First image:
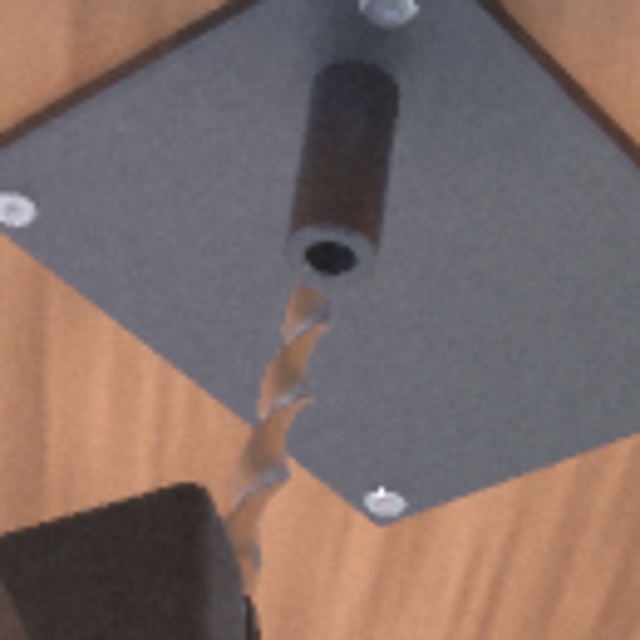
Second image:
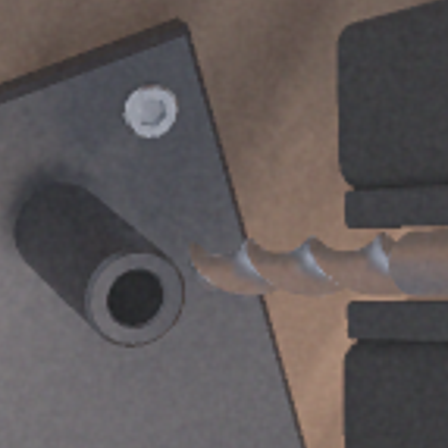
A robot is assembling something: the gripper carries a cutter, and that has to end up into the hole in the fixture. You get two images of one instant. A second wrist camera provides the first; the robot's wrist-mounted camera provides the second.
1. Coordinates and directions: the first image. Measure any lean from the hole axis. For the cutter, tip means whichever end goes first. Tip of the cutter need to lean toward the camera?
Yes
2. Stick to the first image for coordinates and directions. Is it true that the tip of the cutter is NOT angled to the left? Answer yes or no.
yes
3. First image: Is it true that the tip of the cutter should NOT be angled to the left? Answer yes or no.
no
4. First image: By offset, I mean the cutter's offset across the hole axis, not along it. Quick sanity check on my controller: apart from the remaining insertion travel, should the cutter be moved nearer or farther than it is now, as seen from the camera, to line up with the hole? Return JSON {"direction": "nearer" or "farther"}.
{"direction": "farther"}
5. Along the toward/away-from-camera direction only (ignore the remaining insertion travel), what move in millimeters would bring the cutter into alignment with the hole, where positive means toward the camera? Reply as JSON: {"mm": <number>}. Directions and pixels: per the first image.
{"mm": -5.3}
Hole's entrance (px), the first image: [330, 260]
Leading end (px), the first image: [315, 301]
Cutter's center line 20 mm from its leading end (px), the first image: [268, 452]
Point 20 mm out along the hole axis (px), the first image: [301, 451]
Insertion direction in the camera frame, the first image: [0.16, -0.83, 0.54]
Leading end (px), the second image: [203, 267]
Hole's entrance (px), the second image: [136, 298]
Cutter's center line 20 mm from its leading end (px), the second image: [321, 265]
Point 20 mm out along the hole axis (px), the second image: [228, 382]
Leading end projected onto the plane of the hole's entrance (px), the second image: [162, 234]
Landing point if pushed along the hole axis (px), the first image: [328, 218]
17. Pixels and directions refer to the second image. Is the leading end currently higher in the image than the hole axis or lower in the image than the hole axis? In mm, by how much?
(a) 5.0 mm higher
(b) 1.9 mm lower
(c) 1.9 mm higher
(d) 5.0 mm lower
a
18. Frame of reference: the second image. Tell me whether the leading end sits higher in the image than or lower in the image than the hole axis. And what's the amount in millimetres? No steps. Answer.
5.0 mm higher
